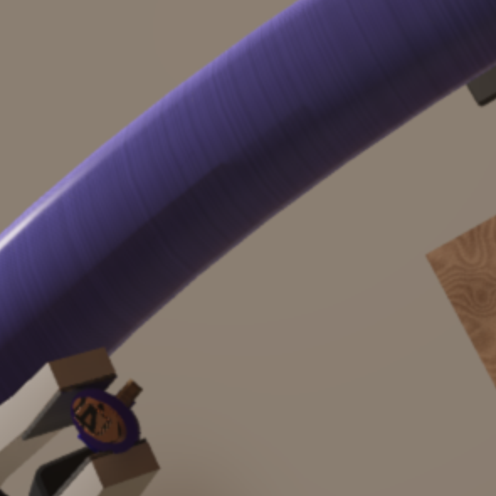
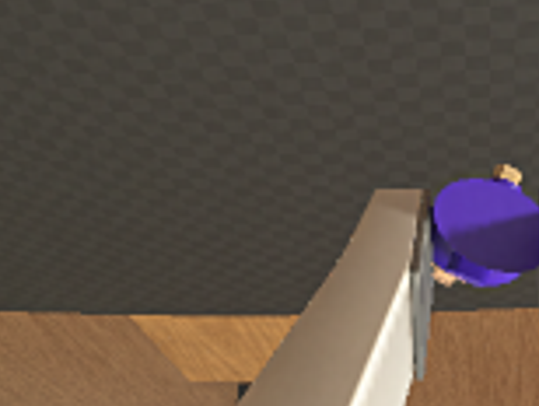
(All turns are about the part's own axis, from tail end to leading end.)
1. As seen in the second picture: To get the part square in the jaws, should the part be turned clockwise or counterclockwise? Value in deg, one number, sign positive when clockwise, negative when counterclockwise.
-23
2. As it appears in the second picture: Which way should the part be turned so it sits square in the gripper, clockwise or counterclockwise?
Counterclockwise
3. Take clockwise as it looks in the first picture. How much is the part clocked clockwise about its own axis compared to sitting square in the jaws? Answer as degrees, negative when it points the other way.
-23
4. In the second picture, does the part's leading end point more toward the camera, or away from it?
Away
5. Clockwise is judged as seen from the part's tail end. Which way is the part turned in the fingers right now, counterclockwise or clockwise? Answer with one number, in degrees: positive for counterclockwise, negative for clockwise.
-23
